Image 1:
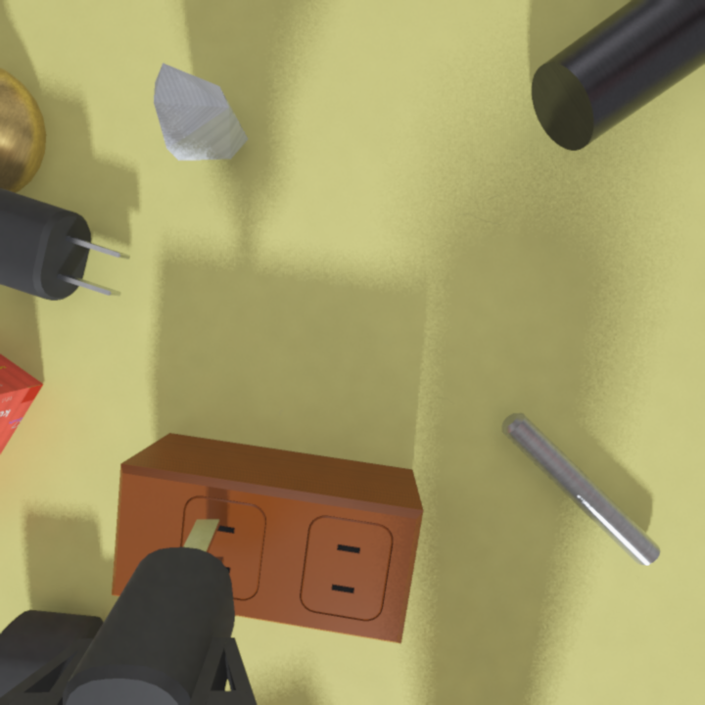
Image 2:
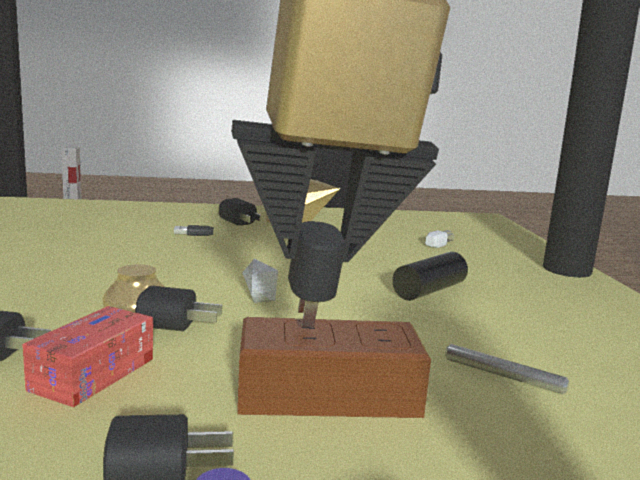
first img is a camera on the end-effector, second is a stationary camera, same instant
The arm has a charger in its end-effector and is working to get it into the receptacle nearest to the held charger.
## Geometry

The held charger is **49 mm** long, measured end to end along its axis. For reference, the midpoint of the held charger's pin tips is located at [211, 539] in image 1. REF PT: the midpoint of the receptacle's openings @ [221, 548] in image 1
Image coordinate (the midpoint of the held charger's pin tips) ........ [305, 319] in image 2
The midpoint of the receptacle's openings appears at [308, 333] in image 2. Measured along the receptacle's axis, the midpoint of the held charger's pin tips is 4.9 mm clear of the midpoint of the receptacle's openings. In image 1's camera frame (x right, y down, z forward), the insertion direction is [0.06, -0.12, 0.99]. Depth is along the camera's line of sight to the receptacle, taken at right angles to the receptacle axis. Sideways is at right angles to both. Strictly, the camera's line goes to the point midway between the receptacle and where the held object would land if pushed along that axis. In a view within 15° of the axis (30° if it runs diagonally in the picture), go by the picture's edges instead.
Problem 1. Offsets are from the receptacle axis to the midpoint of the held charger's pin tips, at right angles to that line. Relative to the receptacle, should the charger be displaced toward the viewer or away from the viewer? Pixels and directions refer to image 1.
Away from the viewer
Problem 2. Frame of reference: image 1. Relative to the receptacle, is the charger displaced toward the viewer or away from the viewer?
Toward the viewer
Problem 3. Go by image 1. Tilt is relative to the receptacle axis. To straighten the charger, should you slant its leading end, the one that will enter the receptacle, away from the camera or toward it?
away
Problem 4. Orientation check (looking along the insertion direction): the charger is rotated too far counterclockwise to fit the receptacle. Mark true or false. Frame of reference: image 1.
True
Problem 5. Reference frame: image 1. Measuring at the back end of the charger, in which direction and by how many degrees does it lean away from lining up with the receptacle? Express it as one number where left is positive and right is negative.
-9°
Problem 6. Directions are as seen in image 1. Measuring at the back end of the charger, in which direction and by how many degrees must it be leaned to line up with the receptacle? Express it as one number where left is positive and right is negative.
+9°
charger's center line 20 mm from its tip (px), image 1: [186, 598]
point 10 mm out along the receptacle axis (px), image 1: [208, 569]
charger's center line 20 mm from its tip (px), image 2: [311, 285]
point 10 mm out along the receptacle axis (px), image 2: [310, 314]
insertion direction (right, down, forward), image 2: [-0.07, 0.96, 0.26]
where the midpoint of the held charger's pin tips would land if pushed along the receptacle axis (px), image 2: [304, 328]
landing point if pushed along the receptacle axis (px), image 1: [217, 530]
